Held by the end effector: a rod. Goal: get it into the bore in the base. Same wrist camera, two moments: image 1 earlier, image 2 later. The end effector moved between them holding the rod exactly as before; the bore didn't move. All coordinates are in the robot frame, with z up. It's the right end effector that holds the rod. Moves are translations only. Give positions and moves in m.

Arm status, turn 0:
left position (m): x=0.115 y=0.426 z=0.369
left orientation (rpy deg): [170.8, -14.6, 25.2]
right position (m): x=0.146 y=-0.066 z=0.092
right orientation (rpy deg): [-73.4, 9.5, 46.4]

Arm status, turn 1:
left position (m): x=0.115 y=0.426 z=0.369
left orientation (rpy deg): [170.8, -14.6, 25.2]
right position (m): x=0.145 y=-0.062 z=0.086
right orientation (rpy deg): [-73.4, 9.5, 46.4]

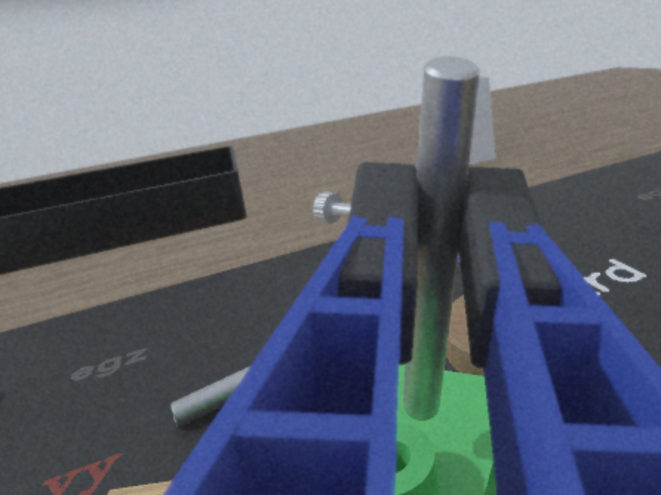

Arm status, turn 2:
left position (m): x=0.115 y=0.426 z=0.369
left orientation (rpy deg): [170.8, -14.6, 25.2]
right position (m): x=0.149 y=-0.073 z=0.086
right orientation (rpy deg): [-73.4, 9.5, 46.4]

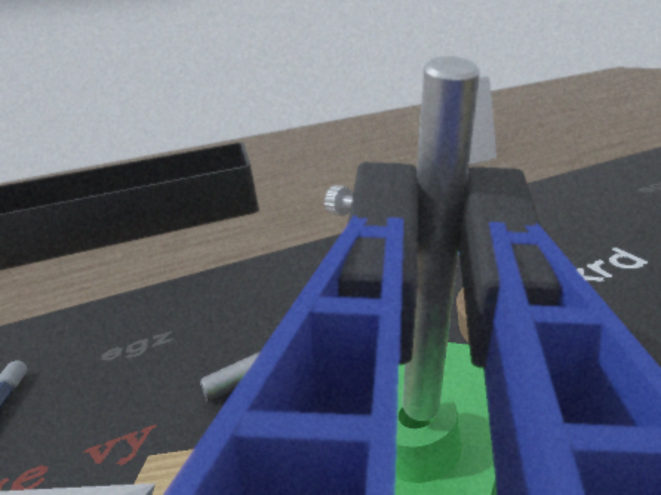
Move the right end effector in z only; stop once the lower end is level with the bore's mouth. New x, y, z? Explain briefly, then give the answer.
Now at x=0.149 y=-0.073 z=0.086
Move by x=0.000 y=0.000 z=-0.003
x: 0.149 + 0.000 = 0.149
y: -0.073 + 0.000 = -0.073
z: 0.086 - 0.003 = 0.083
Final answer: x=0.149 y=-0.073 z=0.083

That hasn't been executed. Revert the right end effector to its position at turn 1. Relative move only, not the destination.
x=-0.004 y=0.011 z=0.000

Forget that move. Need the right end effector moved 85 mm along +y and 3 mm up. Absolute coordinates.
x=0.149 y=0.012 z=0.089

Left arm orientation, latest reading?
[170.8, -14.6, 25.2]
